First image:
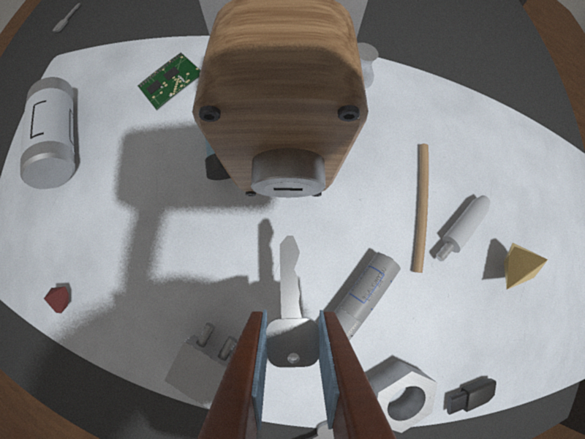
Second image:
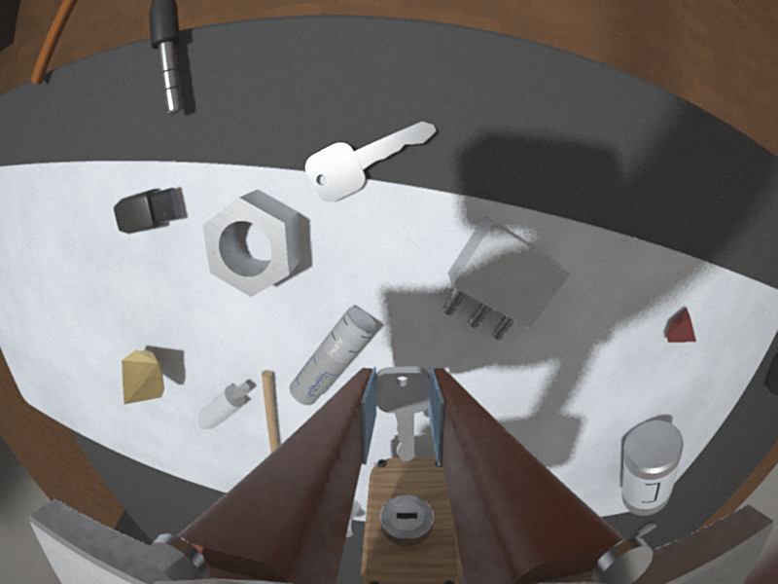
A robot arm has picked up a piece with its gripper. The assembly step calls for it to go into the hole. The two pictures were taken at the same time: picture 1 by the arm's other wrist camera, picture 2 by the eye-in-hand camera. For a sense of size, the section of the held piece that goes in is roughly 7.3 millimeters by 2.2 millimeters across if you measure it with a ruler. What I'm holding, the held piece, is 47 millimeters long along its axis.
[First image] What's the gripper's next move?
Shift the piece 0.6 mm to the left and 20.8 mm toward the viewer. Then push it straight in.

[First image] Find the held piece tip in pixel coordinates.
[290, 235]

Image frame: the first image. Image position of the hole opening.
[288, 189]

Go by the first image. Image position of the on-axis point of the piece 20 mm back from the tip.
[291, 293]

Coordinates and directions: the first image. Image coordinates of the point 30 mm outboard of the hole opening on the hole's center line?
[288, 299]

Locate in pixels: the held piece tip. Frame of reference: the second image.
[405, 459]

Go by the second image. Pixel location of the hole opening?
[406, 515]

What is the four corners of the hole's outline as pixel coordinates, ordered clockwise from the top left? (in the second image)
[396, 512], [417, 512], [417, 518], [396, 519]

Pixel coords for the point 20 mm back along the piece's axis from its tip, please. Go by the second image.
[404, 426]

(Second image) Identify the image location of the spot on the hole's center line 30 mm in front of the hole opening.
[407, 473]

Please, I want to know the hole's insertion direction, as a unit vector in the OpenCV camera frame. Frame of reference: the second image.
[0.02, 0.91, 0.41]

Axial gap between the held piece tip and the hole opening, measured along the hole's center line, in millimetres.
10.9 mm

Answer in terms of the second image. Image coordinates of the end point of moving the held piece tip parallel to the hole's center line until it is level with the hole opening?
[405, 474]

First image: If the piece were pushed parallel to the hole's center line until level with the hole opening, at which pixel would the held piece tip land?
[290, 205]

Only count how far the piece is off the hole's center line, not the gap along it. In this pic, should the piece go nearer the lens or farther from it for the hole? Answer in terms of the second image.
Nearer

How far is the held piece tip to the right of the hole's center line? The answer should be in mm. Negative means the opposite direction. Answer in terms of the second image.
-0.7

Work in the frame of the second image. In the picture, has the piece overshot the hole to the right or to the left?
It has overshot to the left.
